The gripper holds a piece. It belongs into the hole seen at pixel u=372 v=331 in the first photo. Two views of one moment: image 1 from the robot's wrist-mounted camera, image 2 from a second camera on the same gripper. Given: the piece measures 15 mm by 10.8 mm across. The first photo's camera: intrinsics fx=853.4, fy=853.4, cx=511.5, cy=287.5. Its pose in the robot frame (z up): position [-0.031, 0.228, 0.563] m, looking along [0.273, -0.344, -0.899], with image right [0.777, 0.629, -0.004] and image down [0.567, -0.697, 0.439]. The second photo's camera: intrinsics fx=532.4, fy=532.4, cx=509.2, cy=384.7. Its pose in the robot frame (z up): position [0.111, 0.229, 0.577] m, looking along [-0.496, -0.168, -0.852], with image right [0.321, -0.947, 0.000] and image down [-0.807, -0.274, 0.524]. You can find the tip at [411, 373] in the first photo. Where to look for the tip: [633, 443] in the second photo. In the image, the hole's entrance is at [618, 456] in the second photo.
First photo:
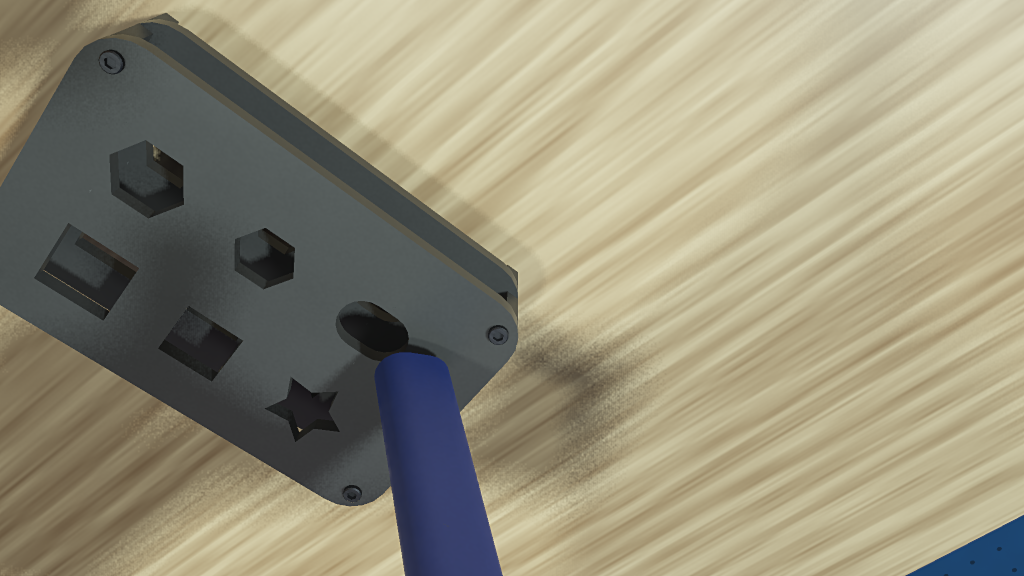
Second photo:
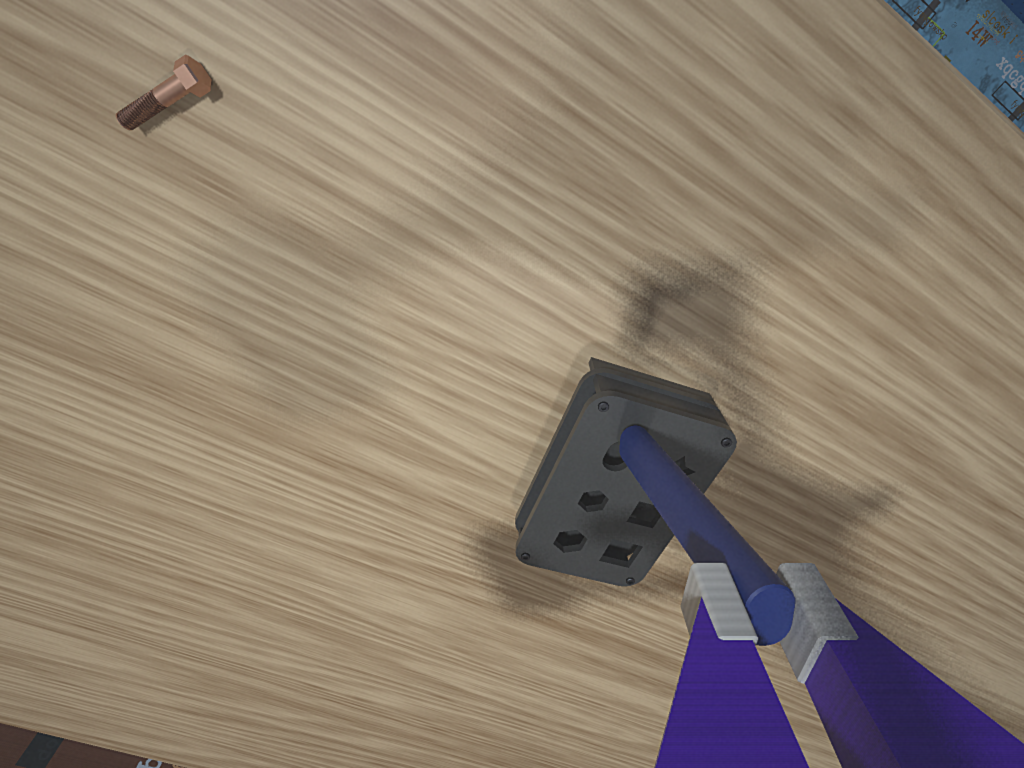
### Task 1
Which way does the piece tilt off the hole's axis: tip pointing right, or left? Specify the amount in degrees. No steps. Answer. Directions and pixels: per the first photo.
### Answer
16° left

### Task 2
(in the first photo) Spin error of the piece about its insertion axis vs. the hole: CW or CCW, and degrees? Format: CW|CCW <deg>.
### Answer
CCW 19

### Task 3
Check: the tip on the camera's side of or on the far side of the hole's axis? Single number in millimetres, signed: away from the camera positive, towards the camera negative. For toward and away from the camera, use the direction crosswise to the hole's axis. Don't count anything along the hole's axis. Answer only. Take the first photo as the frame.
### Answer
4

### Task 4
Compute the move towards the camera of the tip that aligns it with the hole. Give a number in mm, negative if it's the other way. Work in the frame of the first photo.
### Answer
4

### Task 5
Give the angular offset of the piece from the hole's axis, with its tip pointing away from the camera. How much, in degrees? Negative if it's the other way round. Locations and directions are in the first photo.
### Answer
-5

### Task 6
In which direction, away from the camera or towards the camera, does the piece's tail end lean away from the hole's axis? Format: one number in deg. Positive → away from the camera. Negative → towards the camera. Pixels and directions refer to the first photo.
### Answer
5

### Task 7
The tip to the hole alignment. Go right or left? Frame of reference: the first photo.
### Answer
left

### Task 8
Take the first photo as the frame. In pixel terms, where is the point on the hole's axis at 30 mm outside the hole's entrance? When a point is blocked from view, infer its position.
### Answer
[345, 417]

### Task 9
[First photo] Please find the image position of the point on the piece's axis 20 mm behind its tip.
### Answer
[426, 445]

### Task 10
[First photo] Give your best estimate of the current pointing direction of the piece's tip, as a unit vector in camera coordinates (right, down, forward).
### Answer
[-0.23, -0.57, 0.79]

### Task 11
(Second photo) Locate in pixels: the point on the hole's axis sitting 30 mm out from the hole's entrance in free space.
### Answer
[634, 512]

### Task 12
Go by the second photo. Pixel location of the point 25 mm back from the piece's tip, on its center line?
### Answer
[655, 472]

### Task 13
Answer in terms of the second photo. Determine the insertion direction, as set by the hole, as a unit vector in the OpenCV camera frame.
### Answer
[0.00, -0.52, 0.85]

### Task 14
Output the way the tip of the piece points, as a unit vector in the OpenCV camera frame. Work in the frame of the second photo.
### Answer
[-0.07, -0.27, 0.96]

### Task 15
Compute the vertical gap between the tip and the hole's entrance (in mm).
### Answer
5

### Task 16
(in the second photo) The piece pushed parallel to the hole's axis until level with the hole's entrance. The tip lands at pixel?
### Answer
[631, 436]

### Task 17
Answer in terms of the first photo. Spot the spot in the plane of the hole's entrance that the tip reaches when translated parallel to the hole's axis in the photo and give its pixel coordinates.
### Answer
[414, 361]

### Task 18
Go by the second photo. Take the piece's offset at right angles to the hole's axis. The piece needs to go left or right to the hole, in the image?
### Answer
Left
